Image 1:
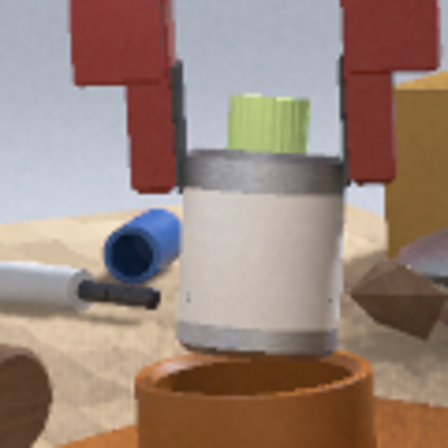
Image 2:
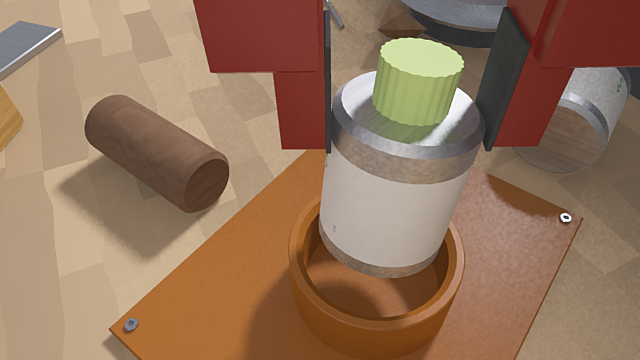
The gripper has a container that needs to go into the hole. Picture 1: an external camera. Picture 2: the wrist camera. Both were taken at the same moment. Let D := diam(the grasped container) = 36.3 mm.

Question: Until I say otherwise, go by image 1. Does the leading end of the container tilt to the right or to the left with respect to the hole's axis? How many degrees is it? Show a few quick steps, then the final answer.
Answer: Leading end at (256, 352)
50 mm back along its center line: (268, 129)
If it were straight, that would be at (243, 130)
The difference has a component of 24.5 px to the right
At about 4.47 px/mm, that's 24.5 / 4.47 = 5.5 mm
Its back end leans asin(5.5 / 50) = 6° that way, so its leading end points to the left
=> Left, 6°

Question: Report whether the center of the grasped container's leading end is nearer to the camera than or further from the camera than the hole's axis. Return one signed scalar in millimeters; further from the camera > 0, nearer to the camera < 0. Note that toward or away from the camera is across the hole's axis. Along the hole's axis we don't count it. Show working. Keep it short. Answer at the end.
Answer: Image 1: leading end at (256, 352), hole at (252, 371)
Image 2: leading end at (378, 232), hole at (375, 244)
Let g be the gap along the axis, d the offset away from image 1's camera, and s the offset to the right in image 1
s ≈ 0.9 mm
In image 1 it looks 4.1 mm out along the axis: 0.98 g + 0.21 d = 4.1
In image 2 it looks 3.9 mm out along the axis: 0.55 g + 0.8 d + 0.23 s = 3.9
Solving: g = 3.7 mm, d = 2.0 mm
=> +2.0

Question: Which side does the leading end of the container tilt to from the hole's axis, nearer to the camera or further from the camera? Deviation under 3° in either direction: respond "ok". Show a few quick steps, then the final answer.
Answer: If it were straight, the container would be seen about 78° from end-on
It's seen about 84° from end-on
Its back end leans 84 - 78 = 6° further from the camera, so its leading end points nearer to the camera
=> Nearer
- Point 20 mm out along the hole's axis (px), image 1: (248, 282)
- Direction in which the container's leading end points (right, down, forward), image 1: [-0.06, 1.00, -0.04]
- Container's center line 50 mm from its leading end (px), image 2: (414, 85)
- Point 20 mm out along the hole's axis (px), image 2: (380, 204)
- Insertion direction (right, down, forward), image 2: [0.02, 0.66, 0.75]
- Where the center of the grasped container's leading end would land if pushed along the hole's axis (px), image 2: (377, 239)
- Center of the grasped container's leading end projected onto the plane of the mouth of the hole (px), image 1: (256, 368)

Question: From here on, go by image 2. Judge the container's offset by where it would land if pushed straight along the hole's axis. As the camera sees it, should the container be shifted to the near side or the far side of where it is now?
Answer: the near side
